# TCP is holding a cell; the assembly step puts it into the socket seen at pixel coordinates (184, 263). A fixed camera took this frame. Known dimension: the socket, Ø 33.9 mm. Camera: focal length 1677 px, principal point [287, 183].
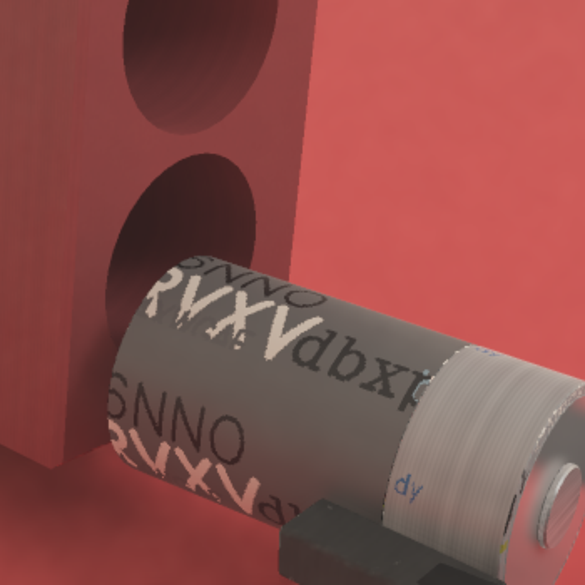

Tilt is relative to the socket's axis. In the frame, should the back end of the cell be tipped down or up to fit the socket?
down

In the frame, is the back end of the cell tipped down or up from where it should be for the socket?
up

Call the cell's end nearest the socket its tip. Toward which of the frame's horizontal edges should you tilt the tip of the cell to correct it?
Toward the top edge

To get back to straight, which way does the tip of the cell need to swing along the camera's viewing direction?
Away from the camera

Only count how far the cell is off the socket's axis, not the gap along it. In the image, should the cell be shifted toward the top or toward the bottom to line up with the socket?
Toward the top

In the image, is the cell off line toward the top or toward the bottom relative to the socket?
Toward the bottom
